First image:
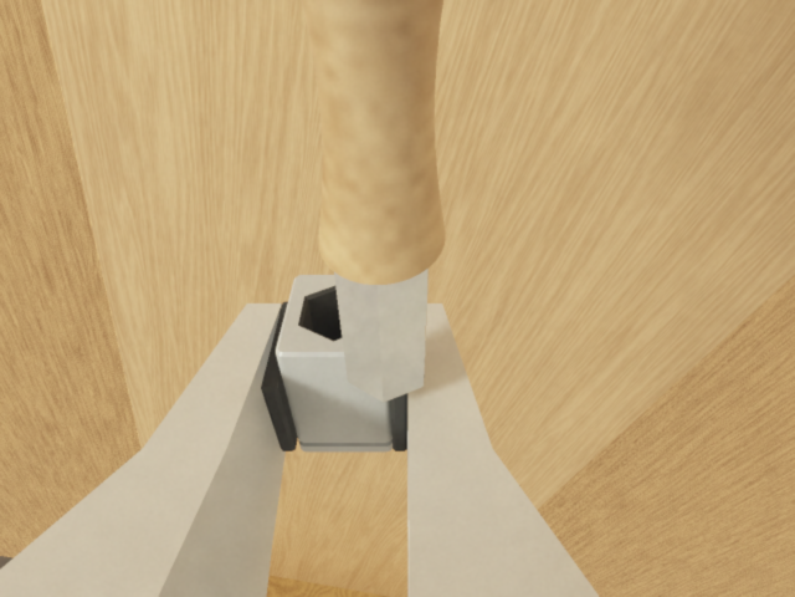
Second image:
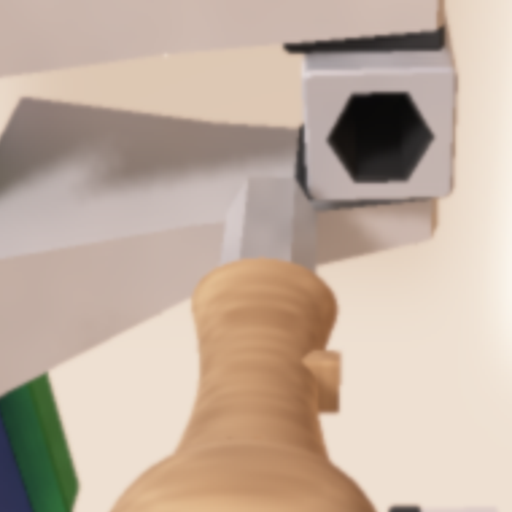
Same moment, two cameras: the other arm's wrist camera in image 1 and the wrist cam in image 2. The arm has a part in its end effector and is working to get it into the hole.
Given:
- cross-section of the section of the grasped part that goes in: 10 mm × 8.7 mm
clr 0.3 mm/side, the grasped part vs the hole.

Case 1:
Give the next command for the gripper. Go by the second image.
Turn the part 4.1° counterclockwise, as seen from its rear end. Move the part 11.8 mm right and 7.9 mm towards the camera. Then push it straight in.
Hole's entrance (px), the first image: (338, 310)
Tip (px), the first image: (387, 369)
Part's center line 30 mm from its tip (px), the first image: (378, 118)
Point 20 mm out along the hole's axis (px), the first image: (321, 179)
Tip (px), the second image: (272, 211)
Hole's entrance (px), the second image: (380, 138)
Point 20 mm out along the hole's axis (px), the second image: (386, 235)
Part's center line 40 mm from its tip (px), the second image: (253, 447)
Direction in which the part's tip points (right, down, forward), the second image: [-0.02, -0.71, 0.70]
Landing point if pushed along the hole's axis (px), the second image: (273, 203)
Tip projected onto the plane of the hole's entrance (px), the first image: (388, 379)

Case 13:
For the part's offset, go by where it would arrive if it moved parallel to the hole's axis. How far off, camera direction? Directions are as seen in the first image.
13.0 mm too close to the camera.

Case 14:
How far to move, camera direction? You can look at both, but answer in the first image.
13.0 mm away from the camera.
